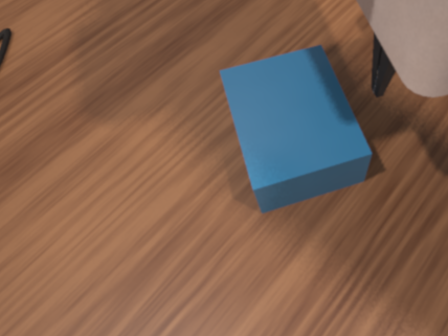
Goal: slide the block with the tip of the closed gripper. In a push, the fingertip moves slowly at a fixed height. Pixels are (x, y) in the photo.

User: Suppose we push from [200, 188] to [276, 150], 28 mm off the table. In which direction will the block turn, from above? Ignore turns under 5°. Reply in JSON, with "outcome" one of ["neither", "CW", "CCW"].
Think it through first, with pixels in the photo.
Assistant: In the photo, it goes mostly right.
The center of mass is at [292, 126]. Projected to the push's height, it's at [291, 114].
The push's line passes below the center of mass.
Pushing right, below the center of mass, turns it counterclockwise.
Answer: {"outcome": "CCW"}
